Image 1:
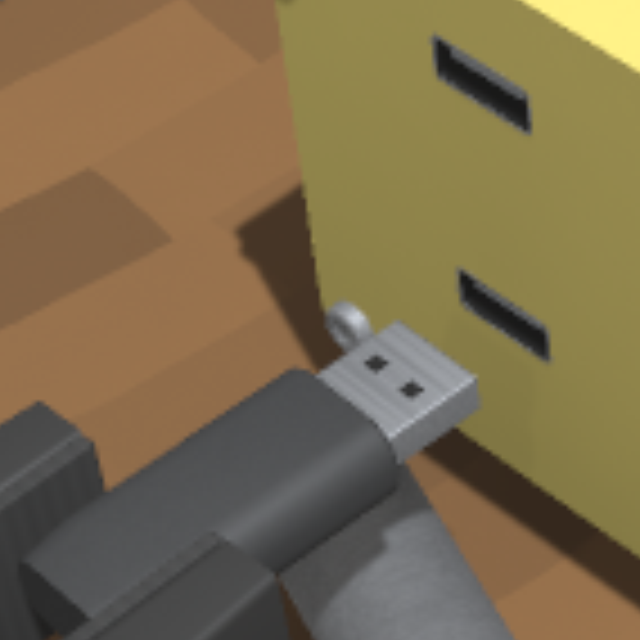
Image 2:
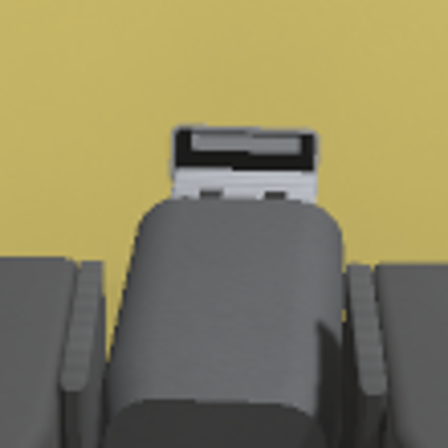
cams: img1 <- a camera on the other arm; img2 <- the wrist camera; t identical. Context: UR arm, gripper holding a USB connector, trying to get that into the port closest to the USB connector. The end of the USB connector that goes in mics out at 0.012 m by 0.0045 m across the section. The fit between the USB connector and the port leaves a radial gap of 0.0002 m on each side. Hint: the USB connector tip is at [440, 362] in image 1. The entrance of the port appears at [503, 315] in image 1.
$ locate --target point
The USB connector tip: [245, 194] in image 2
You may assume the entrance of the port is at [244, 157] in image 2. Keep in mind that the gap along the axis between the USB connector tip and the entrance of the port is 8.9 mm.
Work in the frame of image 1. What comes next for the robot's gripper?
Tilt the USB connector's tail end 2° closer to the camera, pivoting on its tip. Then push it straight in.
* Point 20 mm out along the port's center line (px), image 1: [357, 423]
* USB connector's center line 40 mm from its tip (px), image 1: [116, 585]
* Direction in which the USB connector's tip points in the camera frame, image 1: [0.71, -0.52, 0.46]
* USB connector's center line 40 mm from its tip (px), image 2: [220, 416]
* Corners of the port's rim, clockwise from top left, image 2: [175, 128], [316, 133], [312, 185], [173, 179]
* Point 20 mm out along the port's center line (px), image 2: [245, 246]
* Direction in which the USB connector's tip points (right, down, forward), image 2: [0.08, -0.45, 0.89]
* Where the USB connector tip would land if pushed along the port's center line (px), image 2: [245, 156]
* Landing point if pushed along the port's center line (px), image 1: [504, 315]
